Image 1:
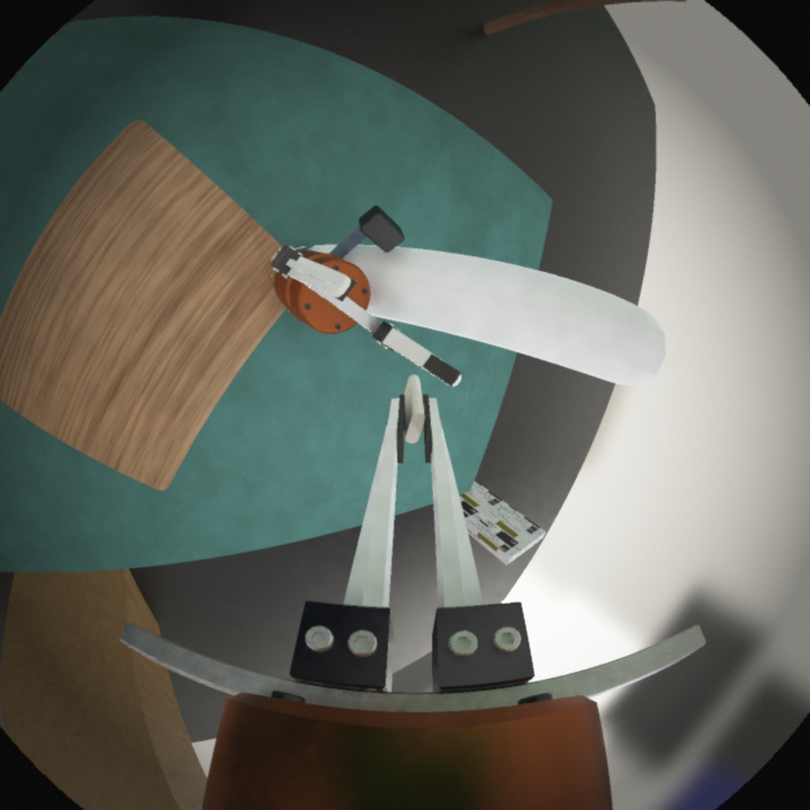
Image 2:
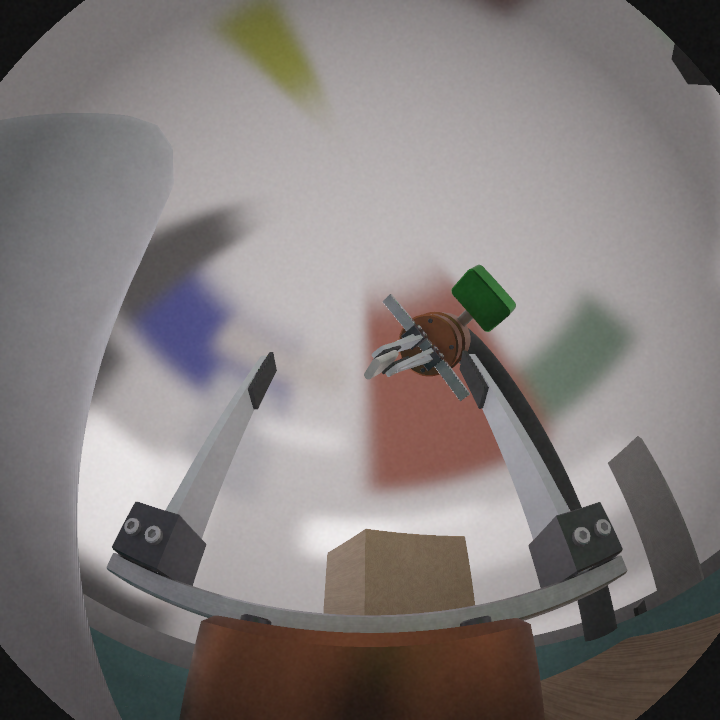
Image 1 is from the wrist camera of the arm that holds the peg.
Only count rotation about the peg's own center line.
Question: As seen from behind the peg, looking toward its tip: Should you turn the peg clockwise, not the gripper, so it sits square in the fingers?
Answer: No

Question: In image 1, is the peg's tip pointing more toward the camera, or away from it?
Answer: Away

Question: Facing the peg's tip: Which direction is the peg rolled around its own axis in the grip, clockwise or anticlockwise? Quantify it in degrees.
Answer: Anticlockwise, 16 degrees

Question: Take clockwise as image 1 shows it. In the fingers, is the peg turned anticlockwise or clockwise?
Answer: Clockwise
